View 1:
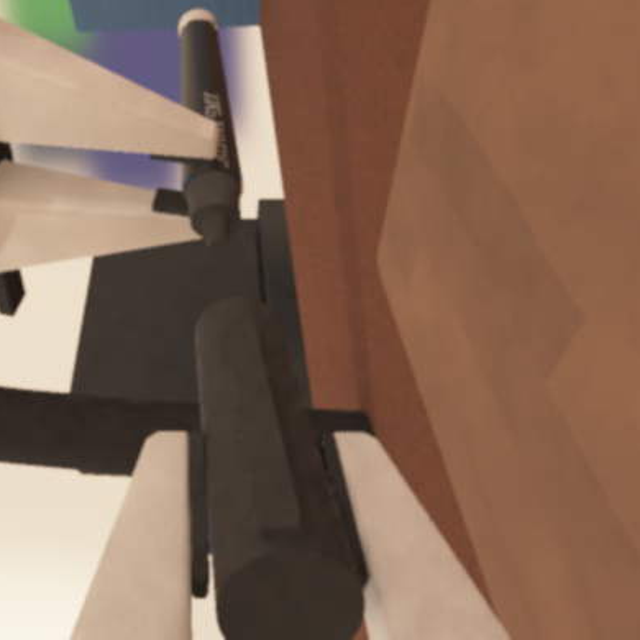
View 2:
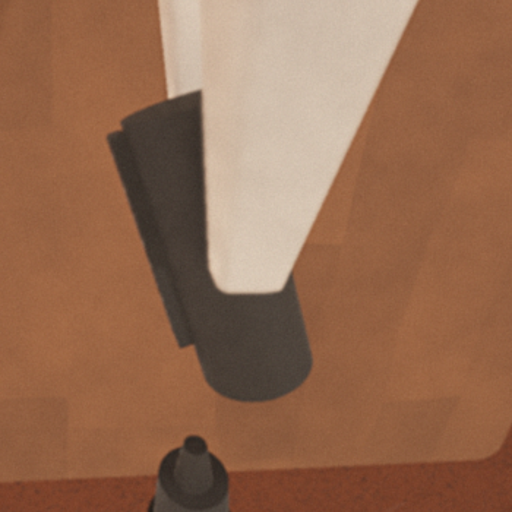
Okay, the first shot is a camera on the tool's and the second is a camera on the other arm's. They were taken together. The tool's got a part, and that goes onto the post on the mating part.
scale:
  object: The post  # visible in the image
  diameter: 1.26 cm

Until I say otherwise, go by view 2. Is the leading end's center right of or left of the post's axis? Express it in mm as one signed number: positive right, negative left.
+7.9

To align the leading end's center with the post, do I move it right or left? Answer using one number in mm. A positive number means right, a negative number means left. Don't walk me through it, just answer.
-7.9

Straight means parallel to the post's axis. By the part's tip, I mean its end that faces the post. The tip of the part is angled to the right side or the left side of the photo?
It is angled to the right side.

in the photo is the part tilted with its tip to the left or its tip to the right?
right

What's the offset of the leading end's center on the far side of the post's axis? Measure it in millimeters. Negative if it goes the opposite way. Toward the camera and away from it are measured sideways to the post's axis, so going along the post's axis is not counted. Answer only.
+5.7
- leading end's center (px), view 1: (237, 333)
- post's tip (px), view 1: (218, 245)
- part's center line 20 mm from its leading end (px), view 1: (255, 429)
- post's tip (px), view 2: (195, 444)
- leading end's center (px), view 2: (255, 361)
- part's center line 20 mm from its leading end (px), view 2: (223, 248)
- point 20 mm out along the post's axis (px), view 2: (202, 336)
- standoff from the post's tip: 13.0 mm
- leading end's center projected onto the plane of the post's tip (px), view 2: (248, 427)
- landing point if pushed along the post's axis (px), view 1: (231, 275)
